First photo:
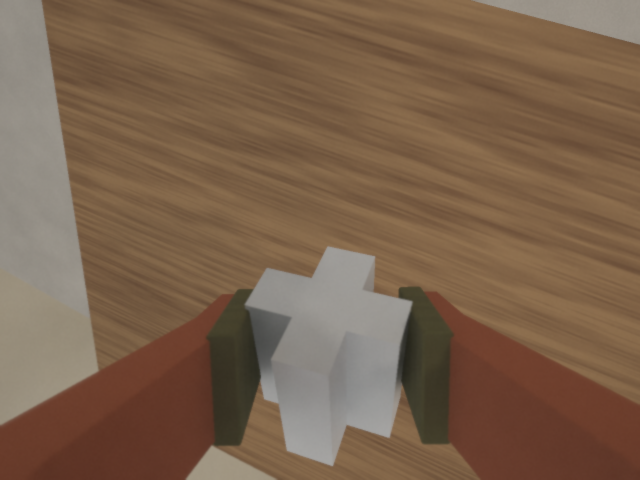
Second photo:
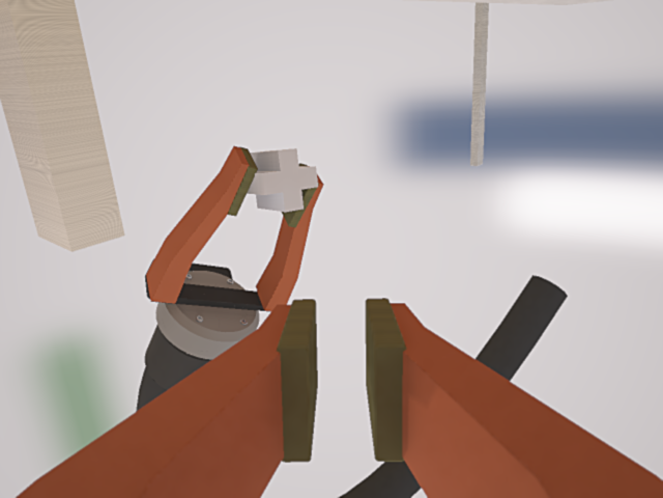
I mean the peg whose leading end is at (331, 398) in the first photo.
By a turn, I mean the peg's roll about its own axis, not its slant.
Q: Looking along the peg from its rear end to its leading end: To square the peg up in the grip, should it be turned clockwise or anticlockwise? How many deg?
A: Anticlockwise, 19°
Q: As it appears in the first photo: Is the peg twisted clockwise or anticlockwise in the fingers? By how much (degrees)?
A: Clockwise, 19°
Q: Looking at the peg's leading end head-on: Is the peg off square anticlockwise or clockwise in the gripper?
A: Anticlockwise
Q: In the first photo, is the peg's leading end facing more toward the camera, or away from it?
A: Away
